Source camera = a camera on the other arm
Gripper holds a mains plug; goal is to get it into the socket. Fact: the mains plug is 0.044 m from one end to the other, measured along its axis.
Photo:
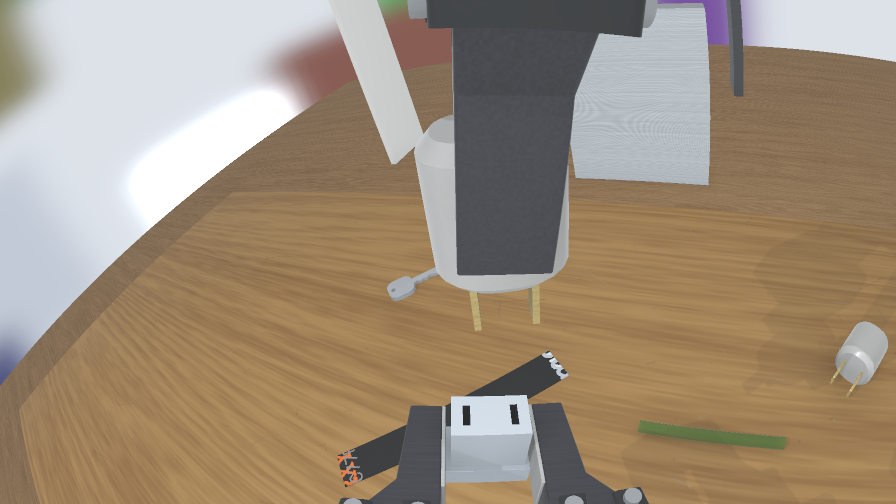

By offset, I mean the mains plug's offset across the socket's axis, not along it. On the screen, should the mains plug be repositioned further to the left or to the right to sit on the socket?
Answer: It should be repositioned further to the left.
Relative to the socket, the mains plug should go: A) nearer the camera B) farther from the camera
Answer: A
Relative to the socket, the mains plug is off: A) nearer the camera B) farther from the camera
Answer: B
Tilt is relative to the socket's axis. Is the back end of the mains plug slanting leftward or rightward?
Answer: It slants leftward.
